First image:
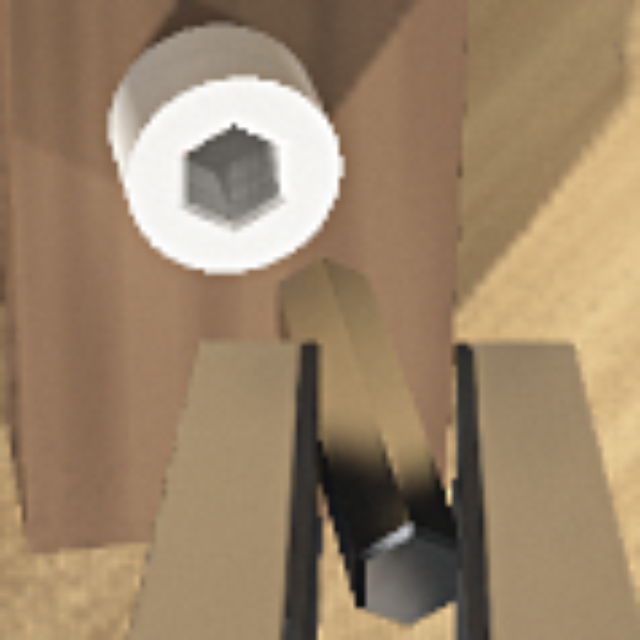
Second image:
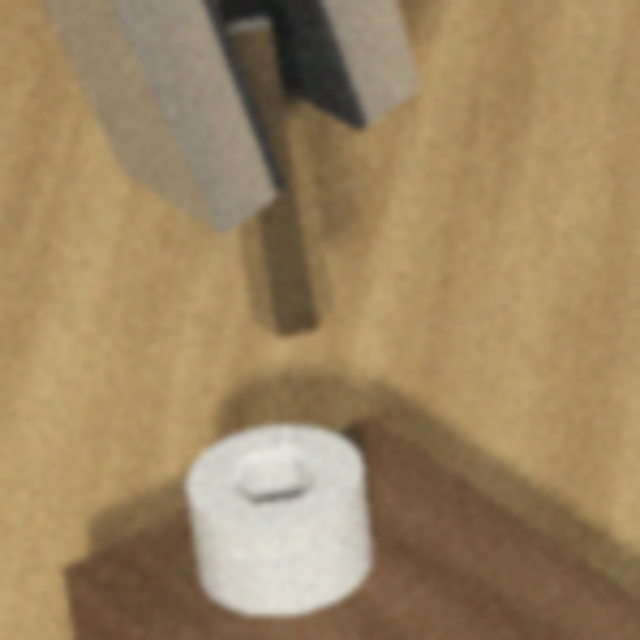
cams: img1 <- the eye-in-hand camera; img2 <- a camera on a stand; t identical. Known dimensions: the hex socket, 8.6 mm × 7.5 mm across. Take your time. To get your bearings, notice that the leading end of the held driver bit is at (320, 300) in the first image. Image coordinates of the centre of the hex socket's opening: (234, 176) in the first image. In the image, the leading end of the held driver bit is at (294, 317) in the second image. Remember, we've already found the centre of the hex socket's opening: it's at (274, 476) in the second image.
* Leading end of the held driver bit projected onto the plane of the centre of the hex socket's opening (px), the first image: (276, 191)
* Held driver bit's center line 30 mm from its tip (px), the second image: (250, 48)
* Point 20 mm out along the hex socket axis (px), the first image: (282, 302)
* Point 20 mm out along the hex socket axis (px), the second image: (252, 301)
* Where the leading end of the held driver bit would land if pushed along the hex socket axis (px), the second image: (312, 468)
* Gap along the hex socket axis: 1.74 cm
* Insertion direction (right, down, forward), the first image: [-0.22, -0.43, 0.88]

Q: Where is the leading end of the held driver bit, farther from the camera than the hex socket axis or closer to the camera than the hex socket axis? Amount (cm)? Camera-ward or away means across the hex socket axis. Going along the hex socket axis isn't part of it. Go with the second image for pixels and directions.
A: Farther, 0.04 cm

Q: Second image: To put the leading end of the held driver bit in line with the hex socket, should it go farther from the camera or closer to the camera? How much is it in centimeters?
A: Closer, 0.04 cm

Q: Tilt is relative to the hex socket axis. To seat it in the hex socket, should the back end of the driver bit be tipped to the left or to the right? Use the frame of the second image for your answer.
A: right
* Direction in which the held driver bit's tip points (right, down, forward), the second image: [0.08, 0.84, 0.53]

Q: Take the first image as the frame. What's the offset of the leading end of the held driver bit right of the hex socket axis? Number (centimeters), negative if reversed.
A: 0.26

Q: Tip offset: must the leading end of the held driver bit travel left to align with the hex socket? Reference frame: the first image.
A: Yes
